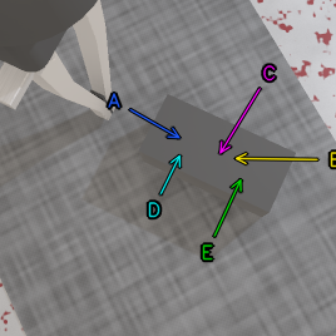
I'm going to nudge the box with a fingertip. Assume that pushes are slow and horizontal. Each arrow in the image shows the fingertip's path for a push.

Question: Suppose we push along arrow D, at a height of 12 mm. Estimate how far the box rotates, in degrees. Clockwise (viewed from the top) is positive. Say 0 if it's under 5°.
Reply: 20
